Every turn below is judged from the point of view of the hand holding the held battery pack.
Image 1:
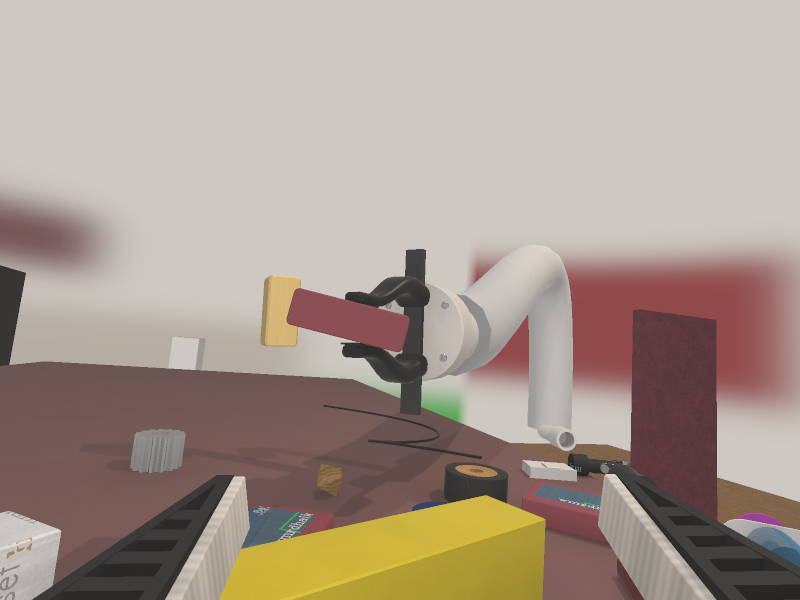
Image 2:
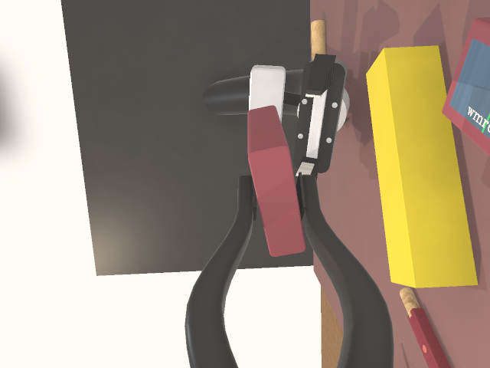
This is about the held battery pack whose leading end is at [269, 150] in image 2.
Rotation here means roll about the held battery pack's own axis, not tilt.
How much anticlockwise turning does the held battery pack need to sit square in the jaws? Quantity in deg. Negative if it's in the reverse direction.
-12
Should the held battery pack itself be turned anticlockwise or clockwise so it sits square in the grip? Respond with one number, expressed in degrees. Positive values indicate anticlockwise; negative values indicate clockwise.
-12
